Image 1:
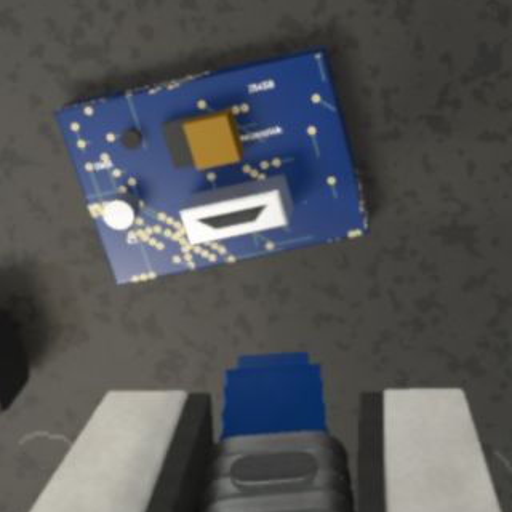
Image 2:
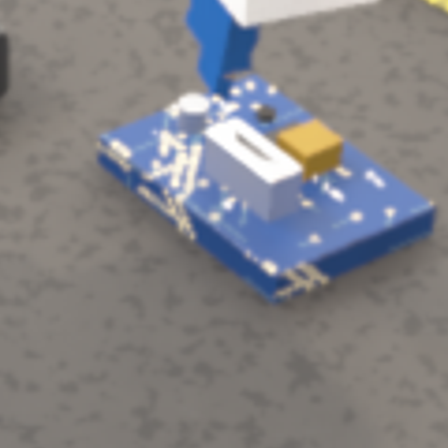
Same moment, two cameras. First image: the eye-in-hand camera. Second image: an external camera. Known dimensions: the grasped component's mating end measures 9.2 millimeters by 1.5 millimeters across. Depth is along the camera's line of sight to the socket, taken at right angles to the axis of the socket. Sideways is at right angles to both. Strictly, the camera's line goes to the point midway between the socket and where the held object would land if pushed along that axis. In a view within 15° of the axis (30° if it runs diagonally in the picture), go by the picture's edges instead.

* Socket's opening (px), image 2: (254, 147)
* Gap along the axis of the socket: 19 mm

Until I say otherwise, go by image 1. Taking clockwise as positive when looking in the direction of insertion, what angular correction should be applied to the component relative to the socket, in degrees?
-13°
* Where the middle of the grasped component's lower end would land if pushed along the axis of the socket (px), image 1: (290, 293)
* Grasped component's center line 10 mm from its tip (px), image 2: (222, 24)
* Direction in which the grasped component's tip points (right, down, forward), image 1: [-0.14, -0.27, 0.95]
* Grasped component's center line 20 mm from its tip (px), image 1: (275, 446)
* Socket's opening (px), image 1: (233, 219)
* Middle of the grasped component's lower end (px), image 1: (273, 358)

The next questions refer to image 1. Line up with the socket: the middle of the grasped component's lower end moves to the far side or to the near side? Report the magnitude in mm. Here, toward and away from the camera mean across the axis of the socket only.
Near side, 9 mm

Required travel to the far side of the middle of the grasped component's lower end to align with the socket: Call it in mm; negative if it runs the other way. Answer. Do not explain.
-9

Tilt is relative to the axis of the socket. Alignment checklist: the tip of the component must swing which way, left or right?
right

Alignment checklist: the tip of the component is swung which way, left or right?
left
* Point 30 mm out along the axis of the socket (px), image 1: (186, 318)
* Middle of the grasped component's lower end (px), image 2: (209, 82)

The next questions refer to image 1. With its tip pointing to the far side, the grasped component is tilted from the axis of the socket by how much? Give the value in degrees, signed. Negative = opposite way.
5

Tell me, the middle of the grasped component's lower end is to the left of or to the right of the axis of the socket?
Right

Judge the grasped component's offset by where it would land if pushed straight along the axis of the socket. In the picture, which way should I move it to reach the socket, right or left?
left
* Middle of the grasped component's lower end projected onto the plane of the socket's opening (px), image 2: (201, 195)
